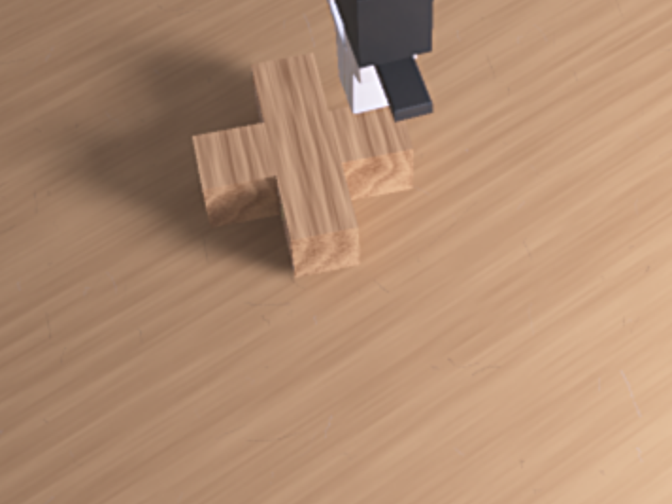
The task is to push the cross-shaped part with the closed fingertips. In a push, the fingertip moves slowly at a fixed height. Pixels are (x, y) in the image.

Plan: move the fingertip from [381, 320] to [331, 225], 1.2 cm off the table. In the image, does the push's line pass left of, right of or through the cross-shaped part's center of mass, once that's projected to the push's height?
Through it

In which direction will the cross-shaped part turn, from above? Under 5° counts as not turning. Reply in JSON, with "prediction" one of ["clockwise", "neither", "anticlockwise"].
{"prediction": "neither"}
